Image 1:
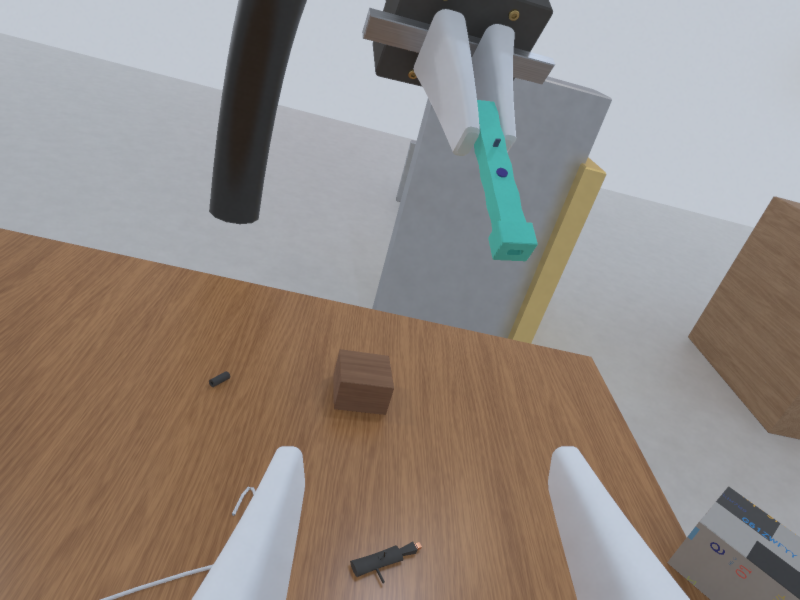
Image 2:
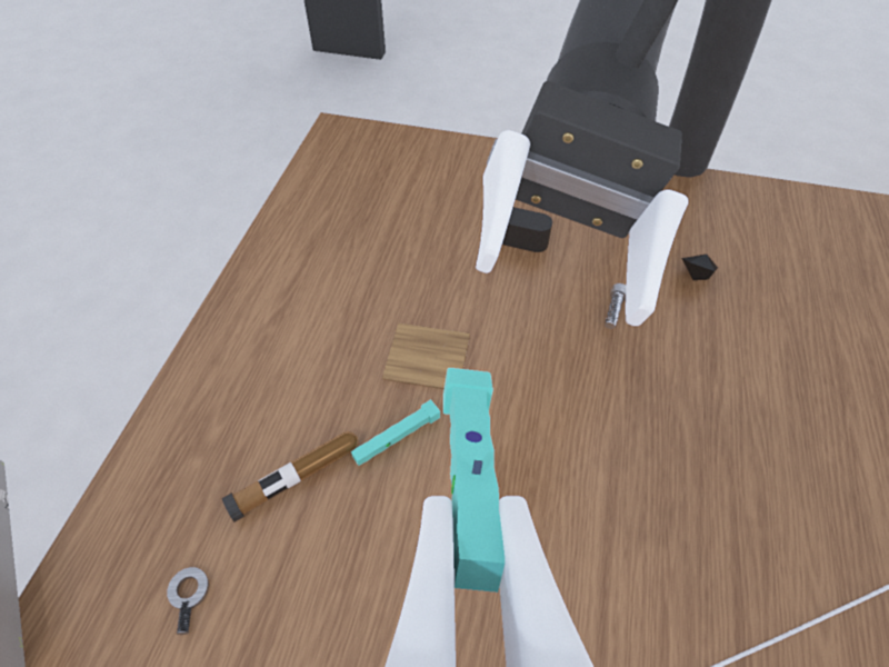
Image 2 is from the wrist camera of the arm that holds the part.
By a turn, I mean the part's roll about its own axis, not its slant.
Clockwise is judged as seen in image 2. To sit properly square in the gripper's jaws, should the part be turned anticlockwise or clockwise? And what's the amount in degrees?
anticlockwise, 8 deg
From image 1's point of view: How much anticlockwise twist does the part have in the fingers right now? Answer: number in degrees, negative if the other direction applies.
8
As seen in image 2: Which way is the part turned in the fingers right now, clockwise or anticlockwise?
clockwise
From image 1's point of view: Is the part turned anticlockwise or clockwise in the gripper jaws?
anticlockwise
